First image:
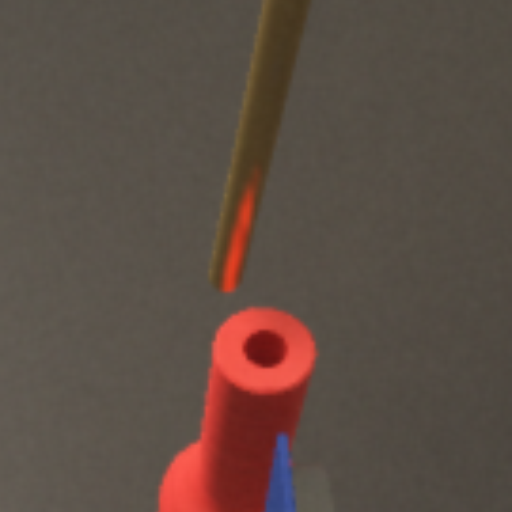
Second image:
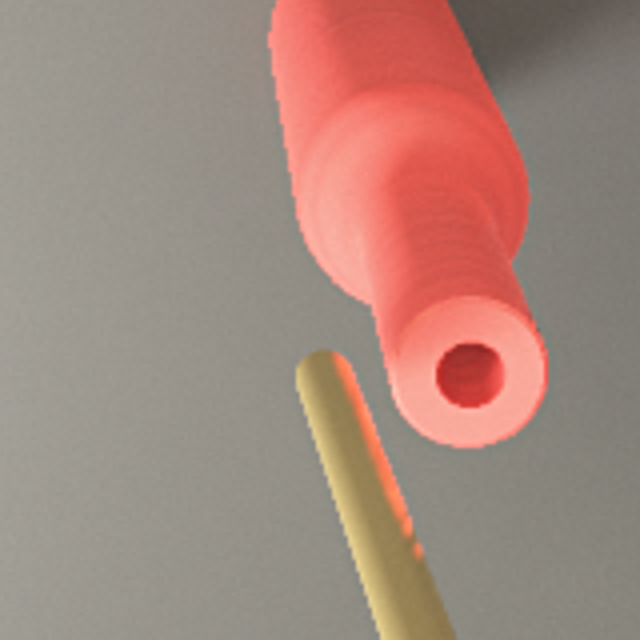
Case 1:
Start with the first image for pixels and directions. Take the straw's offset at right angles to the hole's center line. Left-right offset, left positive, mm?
6.4 mm
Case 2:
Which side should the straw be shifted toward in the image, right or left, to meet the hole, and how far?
Right, 6.4 mm
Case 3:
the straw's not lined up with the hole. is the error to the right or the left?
to the left
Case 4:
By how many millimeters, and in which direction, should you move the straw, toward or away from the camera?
9.3 mm toward the camera
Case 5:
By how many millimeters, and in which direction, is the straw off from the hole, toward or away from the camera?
9.3 mm away from the camera
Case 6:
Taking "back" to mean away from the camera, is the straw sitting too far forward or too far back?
too far back
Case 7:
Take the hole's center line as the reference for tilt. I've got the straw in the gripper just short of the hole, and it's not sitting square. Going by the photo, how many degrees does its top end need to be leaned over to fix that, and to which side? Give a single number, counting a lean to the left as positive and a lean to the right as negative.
3°
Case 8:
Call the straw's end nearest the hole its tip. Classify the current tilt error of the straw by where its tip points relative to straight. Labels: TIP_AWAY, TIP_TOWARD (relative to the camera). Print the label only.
TIP_AWAY
